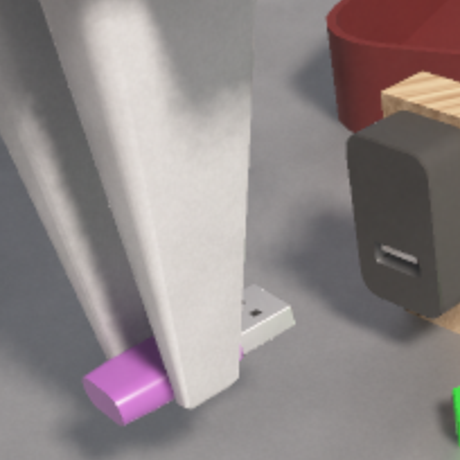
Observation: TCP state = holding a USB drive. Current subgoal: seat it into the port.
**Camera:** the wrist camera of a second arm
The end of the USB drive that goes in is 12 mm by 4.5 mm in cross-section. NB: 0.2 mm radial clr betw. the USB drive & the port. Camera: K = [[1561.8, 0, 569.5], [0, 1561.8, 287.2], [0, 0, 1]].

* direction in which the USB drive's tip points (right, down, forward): [0.71, -0.46, 0.53]
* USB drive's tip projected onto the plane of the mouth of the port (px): x=382, y=241
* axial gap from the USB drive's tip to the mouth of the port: 28 mm
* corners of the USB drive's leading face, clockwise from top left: x=254, y=282, x=291, y=305, x=296, y=325, x=259, y=302

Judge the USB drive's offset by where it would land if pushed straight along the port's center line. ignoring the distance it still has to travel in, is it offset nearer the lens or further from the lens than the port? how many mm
further from the lens, 1 mm

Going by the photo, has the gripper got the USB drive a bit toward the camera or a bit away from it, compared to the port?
A bit away from the camera, 1 mm.
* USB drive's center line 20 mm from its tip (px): x=184, y=355
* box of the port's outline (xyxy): [373, 240, 421, 279]
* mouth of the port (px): x=397, y=259
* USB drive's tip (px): x=275, y=303

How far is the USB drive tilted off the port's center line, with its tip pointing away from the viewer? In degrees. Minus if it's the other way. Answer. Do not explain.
-9.0

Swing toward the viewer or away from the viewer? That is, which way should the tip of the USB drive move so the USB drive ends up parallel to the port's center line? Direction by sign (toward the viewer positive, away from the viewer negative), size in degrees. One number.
-9.0
